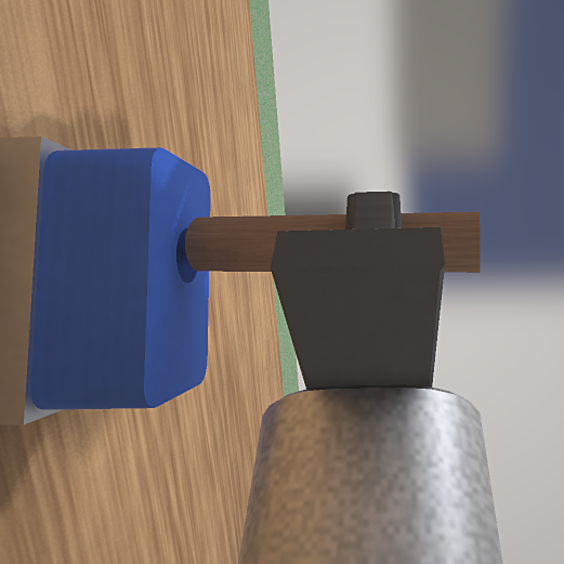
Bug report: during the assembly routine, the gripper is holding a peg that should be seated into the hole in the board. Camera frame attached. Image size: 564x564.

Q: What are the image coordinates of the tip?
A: [200, 244]

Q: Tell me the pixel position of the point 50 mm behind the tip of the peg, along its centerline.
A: [388, 242]

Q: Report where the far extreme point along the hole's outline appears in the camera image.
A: [199, 254]

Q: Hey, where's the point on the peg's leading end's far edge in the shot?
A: [214, 244]

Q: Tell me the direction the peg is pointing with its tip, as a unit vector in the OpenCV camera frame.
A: [-0.98, 0.01, 0.19]

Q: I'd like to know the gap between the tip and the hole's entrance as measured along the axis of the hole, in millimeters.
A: 4.5 mm

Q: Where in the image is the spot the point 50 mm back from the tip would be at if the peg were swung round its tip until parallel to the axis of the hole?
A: [390, 239]

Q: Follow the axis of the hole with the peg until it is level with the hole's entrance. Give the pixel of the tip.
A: [183, 244]

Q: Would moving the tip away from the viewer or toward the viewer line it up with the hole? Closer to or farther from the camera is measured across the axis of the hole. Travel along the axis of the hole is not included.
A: away

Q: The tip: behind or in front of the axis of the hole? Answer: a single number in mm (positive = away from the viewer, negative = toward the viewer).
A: -2.9

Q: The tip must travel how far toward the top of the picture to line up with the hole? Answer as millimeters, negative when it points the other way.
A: -2.9

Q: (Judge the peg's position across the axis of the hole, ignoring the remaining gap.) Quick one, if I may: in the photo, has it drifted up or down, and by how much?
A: Up, 2.9 mm

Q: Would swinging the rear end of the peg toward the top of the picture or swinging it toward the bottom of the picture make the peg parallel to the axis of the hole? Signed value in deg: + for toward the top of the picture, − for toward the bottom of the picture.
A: +1

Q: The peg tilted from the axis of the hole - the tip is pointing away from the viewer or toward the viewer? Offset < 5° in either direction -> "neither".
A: away
